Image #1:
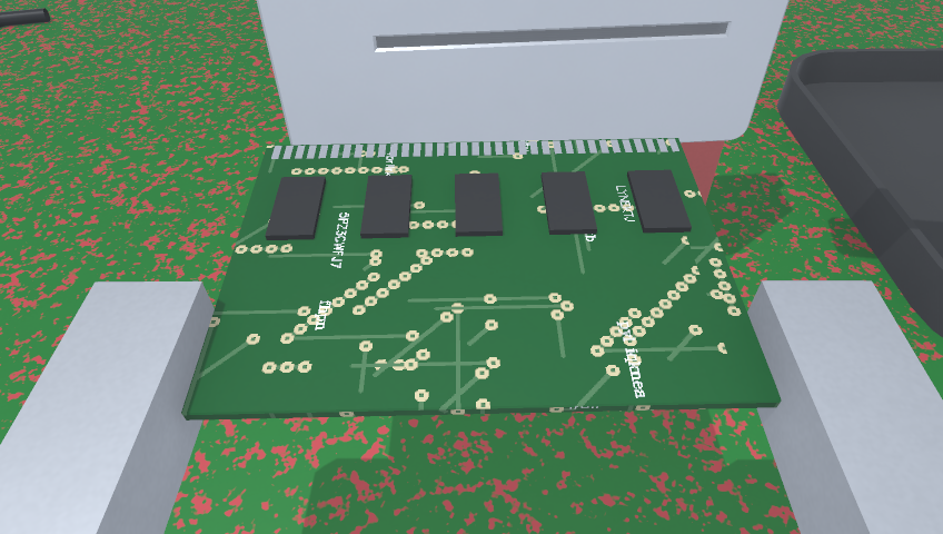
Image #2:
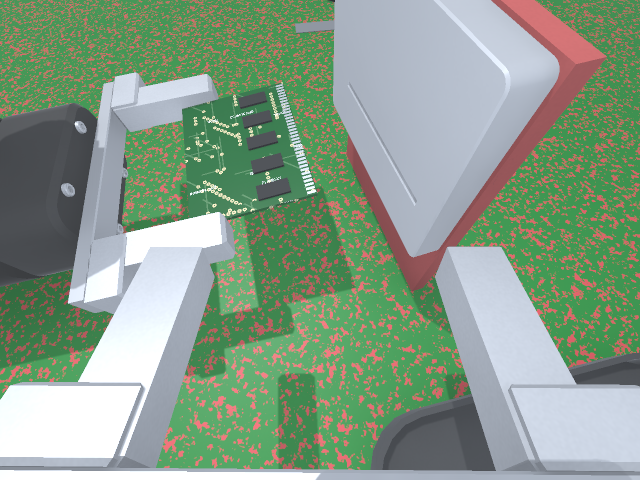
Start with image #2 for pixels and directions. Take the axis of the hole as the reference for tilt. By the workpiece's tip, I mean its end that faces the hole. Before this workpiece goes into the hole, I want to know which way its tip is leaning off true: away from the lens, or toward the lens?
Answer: Toward the lens

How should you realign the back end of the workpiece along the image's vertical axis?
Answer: Tilt it up

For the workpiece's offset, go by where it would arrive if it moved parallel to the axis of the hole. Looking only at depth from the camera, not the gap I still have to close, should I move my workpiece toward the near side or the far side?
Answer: Toward the near side.

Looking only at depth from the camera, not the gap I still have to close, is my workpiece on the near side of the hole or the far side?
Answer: It's on the far side.

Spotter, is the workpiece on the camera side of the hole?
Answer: No

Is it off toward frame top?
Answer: Yes

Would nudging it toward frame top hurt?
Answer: Yes

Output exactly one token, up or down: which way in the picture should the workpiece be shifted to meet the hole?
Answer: down
